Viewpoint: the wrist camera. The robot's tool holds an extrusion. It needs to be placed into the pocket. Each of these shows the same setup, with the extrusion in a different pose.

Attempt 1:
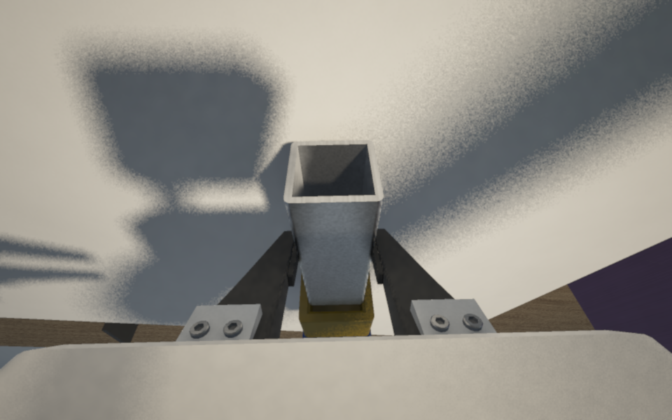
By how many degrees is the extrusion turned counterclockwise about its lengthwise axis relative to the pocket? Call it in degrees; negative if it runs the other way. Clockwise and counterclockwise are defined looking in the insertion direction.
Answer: 0
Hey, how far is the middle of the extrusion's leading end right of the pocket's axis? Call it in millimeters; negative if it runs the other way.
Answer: 0.0
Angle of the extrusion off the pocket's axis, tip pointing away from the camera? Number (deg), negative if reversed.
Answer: 0
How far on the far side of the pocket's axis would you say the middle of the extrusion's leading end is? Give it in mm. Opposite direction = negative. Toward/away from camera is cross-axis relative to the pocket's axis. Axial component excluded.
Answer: 0.0
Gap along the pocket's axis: 8.5 mm

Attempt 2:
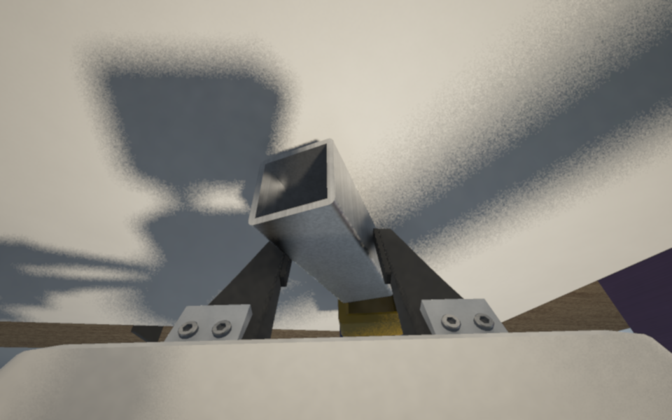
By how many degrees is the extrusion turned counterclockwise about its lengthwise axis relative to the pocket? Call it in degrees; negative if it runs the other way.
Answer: 0
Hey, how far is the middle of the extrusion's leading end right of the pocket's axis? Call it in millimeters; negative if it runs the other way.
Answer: -4.7
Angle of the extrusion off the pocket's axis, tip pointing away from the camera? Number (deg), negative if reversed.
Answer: 5
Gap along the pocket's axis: 19.9 mm
